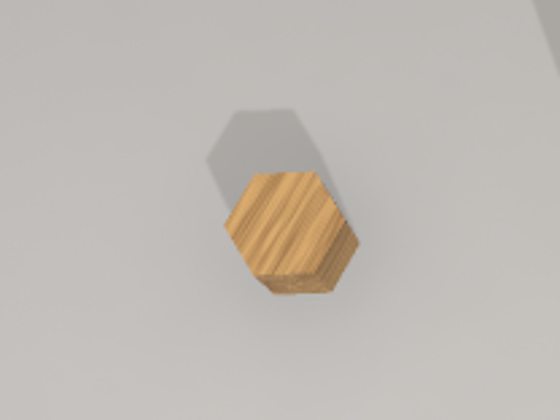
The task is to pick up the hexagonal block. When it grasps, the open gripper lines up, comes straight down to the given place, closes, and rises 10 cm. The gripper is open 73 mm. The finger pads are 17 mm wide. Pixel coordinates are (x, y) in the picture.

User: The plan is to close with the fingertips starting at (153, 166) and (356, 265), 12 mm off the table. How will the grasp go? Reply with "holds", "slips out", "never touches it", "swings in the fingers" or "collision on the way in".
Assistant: holds
